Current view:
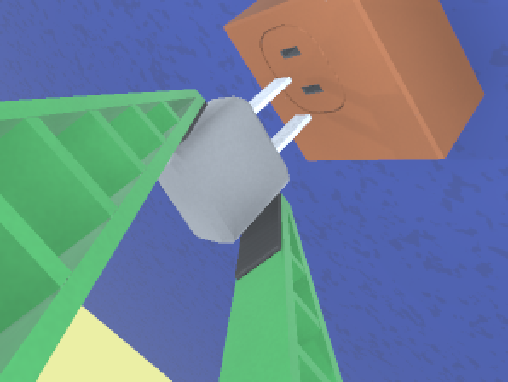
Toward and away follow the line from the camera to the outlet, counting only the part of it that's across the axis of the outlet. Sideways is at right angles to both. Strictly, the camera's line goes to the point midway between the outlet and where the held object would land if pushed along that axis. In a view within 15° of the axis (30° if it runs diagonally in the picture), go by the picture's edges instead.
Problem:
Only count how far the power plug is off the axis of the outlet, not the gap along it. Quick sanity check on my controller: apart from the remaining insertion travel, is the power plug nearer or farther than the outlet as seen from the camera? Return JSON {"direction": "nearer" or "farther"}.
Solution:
{"direction": "farther"}
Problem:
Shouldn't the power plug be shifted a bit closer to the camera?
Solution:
Yes
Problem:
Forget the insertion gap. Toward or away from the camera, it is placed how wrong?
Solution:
Too far away from the camera
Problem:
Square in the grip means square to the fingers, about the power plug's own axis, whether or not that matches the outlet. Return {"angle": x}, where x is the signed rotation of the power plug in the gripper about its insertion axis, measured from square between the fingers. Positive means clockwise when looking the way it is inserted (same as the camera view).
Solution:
{"angle": 12}
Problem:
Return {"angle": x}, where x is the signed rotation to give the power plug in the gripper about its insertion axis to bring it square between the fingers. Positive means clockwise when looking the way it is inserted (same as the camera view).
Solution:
{"angle": -12}
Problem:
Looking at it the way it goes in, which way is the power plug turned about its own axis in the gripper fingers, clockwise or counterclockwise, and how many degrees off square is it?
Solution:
12° clockwise
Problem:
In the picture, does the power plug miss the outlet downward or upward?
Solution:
It misses downward in the picture.
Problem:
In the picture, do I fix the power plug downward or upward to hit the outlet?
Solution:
Fix it upward in the picture.
